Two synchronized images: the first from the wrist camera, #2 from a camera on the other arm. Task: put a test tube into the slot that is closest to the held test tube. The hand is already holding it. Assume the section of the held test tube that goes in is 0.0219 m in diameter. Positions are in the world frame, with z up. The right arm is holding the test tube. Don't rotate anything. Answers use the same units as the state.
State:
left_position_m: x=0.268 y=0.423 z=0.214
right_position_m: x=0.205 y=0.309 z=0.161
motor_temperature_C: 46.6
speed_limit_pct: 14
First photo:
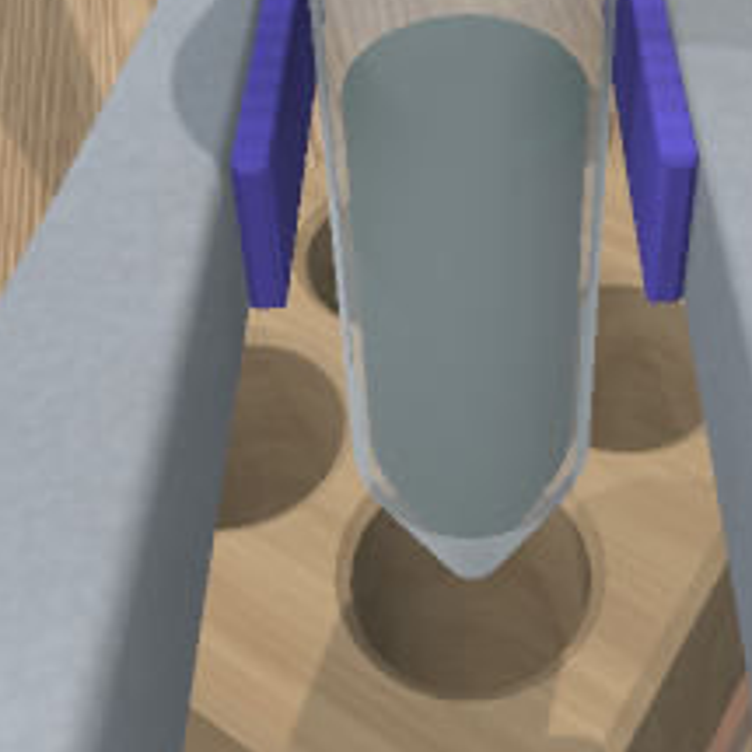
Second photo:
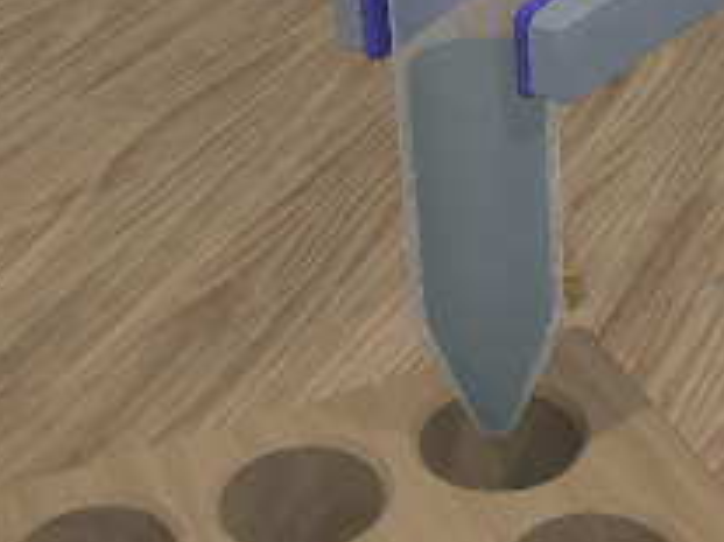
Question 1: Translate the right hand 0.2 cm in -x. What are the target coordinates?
x=0.203 y=0.309 z=0.161
